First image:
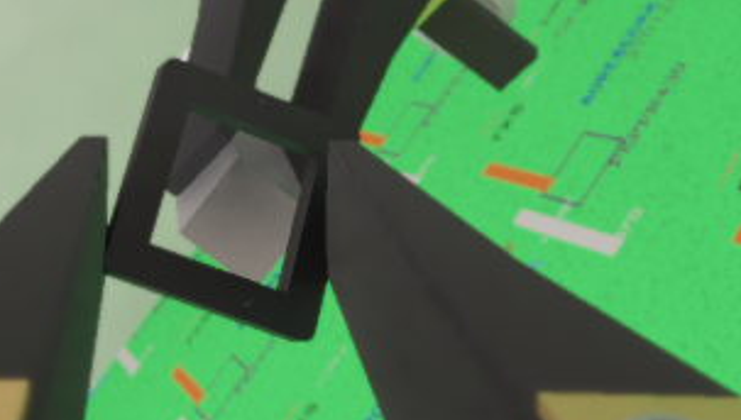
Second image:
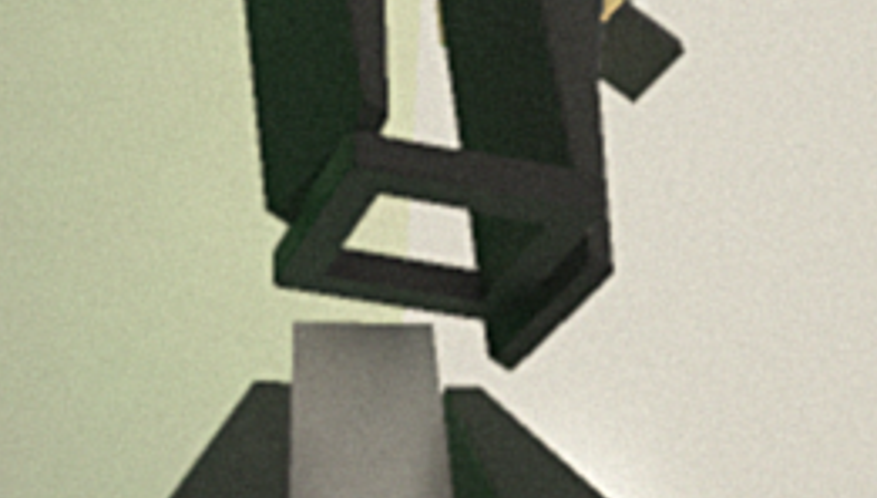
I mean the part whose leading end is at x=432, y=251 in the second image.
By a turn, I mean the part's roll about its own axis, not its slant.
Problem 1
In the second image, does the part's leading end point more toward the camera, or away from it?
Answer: toward
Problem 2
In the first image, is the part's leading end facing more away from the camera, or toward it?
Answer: away
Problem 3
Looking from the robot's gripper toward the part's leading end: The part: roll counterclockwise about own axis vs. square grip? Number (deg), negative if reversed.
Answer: -16
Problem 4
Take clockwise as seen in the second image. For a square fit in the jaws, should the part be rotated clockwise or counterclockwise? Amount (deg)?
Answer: clockwise, 16°
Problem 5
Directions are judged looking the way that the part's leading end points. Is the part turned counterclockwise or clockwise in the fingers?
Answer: clockwise
